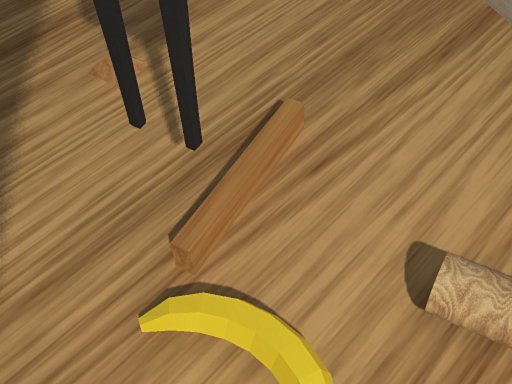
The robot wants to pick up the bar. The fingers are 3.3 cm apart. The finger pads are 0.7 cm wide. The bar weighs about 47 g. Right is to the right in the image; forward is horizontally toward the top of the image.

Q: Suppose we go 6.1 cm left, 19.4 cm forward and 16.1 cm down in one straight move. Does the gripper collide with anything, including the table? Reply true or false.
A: true
